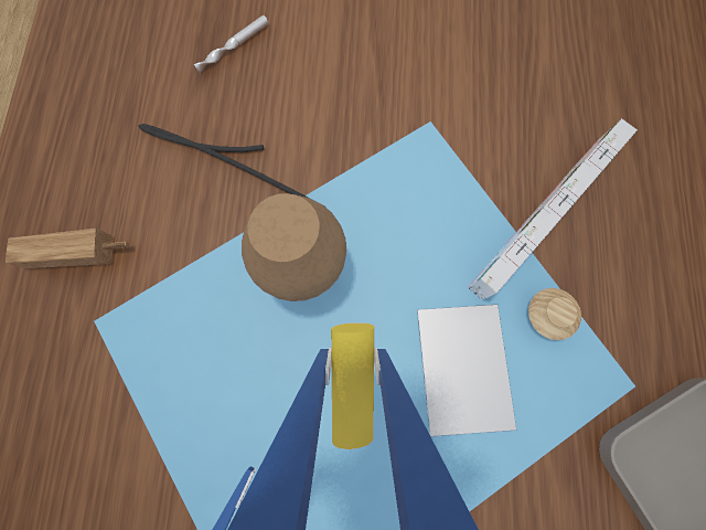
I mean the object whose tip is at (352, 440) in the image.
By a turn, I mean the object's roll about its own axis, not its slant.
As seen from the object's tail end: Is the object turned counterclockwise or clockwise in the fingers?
Counterclockwise
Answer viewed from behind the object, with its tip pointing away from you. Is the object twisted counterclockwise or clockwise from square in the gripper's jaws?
Counterclockwise
